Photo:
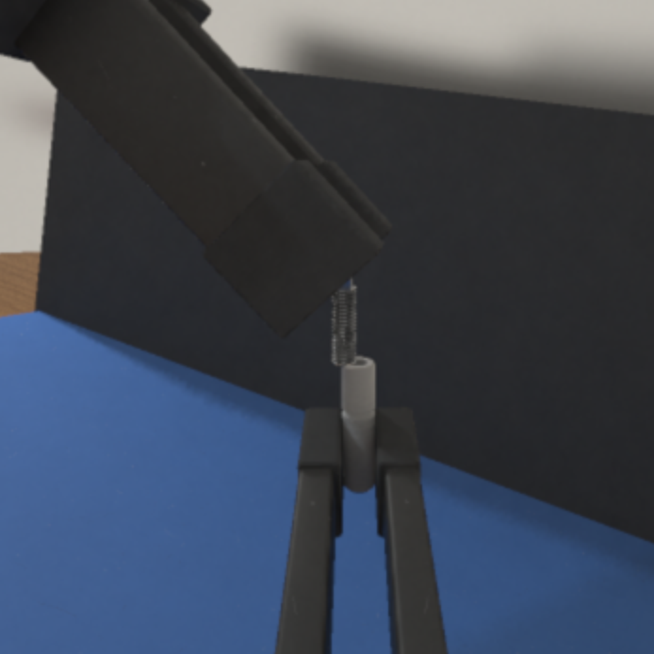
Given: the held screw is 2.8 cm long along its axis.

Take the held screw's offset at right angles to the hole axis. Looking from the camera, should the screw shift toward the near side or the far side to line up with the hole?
Far side
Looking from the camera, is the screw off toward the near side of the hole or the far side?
Near side
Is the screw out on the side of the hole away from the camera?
No
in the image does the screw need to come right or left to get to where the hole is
right
